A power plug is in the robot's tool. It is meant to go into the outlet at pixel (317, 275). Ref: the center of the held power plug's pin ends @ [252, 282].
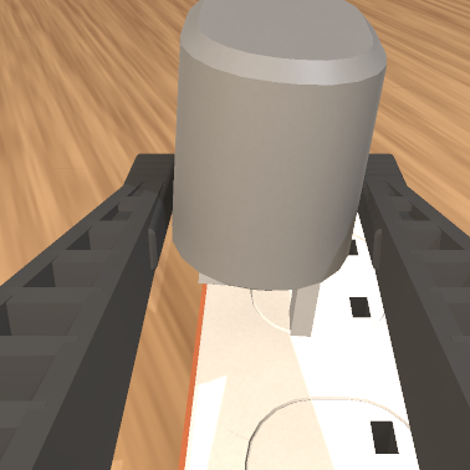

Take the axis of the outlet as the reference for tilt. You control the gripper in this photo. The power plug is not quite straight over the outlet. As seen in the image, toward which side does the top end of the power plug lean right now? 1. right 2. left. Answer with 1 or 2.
1
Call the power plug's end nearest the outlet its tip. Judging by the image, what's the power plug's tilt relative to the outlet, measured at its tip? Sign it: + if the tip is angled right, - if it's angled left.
-6°
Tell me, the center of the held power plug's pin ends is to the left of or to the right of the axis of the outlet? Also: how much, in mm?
15.1 mm left
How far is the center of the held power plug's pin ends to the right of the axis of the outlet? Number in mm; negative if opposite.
-15.1
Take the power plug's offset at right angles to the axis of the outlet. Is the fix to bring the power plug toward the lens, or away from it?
Away from the lens, 22.5 mm.
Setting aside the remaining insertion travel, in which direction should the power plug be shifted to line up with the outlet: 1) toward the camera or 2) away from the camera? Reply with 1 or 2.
2
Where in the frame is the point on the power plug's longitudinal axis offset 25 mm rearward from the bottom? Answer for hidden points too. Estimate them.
[264, 185]
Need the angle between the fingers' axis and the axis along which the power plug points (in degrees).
84
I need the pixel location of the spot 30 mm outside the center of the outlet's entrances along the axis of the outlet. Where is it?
[322, 177]
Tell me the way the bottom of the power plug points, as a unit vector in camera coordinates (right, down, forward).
[-0.10, 0.90, 0.43]
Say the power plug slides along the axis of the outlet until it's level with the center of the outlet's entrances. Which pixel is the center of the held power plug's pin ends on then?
[253, 342]
